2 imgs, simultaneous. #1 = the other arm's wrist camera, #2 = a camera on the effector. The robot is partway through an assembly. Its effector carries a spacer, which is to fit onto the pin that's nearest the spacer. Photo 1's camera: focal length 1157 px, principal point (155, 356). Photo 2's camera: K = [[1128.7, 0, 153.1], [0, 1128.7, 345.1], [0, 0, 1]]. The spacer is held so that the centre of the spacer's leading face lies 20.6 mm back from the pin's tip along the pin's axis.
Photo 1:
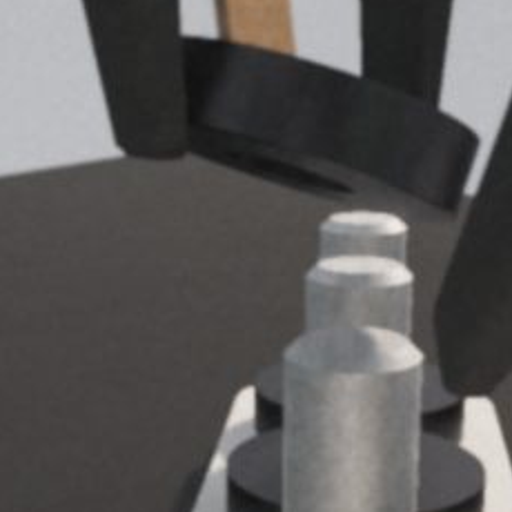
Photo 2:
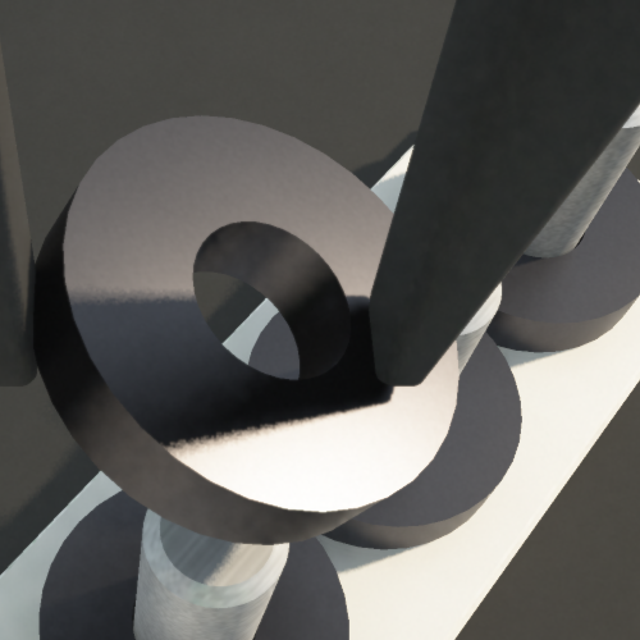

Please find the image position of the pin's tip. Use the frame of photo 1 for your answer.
(352, 339)
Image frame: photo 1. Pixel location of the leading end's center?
(288, 172)
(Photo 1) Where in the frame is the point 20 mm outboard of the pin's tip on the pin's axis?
(356, 186)
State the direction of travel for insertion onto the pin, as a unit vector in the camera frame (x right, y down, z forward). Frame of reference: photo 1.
[0.02, 0.96, 0.27]
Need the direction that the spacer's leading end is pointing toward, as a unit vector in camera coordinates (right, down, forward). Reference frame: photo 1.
[-0.30, 0.95, 0.08]
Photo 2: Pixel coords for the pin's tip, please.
(217, 530)
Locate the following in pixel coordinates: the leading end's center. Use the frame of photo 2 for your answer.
(226, 344)
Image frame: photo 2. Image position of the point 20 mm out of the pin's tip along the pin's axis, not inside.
(235, 461)
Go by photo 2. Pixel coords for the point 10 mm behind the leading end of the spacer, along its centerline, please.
(271, 300)
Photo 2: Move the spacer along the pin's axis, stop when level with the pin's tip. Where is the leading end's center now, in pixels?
(210, 426)
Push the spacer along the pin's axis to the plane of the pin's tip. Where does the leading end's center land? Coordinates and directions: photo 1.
(287, 319)
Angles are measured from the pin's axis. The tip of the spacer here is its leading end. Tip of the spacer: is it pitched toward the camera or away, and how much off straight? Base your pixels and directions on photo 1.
Toward, 13.5°
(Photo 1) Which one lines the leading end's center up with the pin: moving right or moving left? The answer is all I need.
right
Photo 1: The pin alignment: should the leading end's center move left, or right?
right
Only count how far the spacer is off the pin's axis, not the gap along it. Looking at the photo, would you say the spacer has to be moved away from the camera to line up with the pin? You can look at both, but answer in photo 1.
No
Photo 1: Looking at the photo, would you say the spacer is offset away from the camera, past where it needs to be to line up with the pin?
Yes
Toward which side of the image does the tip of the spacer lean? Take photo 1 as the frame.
Left
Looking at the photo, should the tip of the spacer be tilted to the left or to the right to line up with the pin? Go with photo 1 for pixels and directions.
To the right.
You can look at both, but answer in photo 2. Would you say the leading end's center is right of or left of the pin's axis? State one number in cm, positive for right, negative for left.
-0.36
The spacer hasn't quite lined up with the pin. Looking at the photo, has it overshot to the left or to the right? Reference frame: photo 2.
It has overshot to the left.
